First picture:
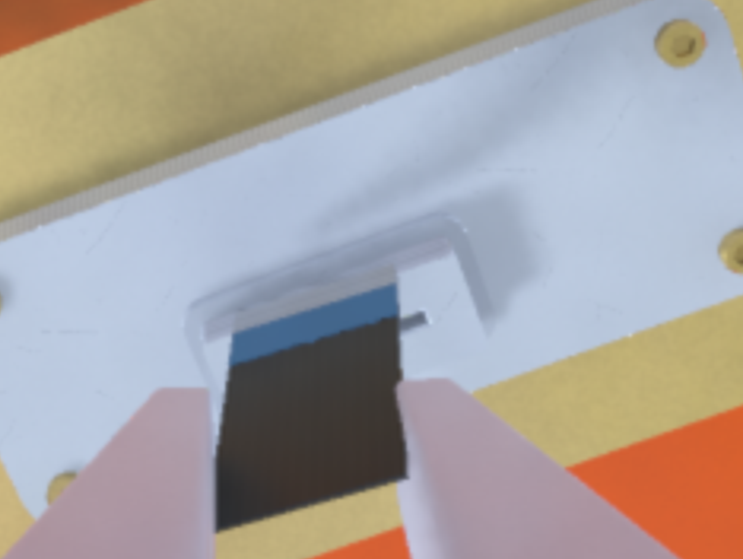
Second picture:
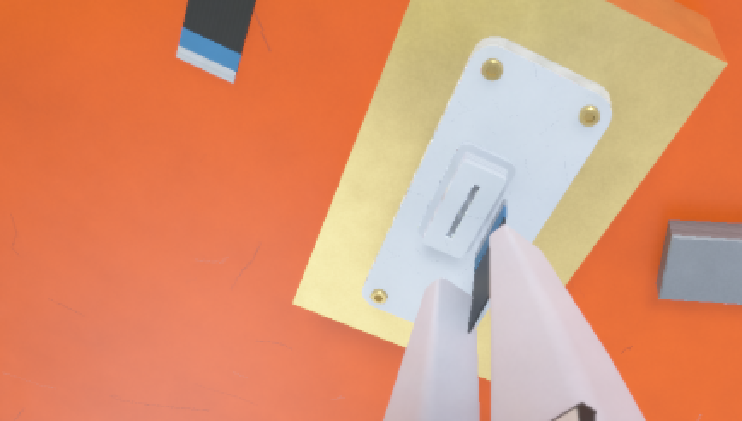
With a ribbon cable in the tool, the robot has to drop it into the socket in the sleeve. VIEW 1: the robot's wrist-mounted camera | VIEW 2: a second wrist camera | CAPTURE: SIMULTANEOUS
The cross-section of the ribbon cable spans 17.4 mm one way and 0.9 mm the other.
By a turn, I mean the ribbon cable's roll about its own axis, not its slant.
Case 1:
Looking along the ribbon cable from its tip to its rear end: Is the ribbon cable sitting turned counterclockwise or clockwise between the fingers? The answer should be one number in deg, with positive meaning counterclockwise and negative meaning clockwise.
-19.8

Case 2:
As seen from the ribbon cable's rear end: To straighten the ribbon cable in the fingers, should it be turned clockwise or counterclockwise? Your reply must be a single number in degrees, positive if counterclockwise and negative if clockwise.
-19.8

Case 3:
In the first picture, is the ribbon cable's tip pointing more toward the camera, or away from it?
away
